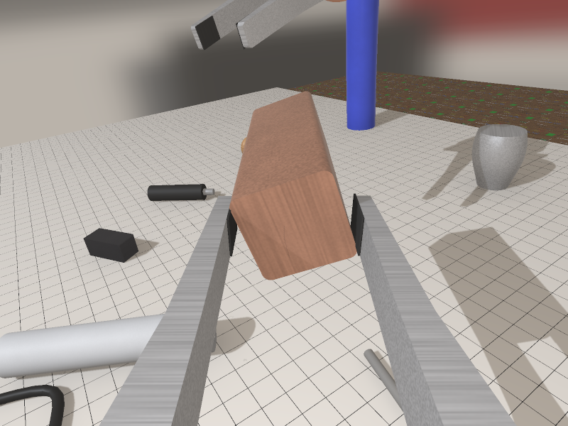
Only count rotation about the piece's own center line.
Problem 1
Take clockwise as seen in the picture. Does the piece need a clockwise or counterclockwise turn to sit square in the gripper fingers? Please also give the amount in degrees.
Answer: 20° clockwise
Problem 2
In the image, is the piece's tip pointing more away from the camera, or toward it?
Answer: away
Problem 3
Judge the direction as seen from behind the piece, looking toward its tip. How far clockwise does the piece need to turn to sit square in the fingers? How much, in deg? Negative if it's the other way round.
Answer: 20
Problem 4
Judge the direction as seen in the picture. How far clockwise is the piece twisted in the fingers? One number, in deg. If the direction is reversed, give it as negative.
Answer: -20
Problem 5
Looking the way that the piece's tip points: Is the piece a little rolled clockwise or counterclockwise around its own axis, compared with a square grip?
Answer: counterclockwise
